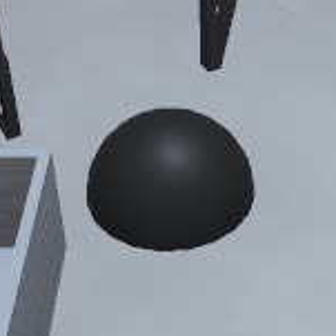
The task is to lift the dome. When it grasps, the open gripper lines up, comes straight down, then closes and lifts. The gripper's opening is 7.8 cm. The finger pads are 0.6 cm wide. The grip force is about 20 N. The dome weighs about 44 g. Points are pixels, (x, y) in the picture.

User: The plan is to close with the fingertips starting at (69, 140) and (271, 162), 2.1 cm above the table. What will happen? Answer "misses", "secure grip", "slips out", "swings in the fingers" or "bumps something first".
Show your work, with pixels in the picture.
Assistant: Way in: clear.
The fingers overlap it by 1.2 cm from their tips.
They meet a corner or a slope.
That's too steep for friction to hold.
Answer: slips out
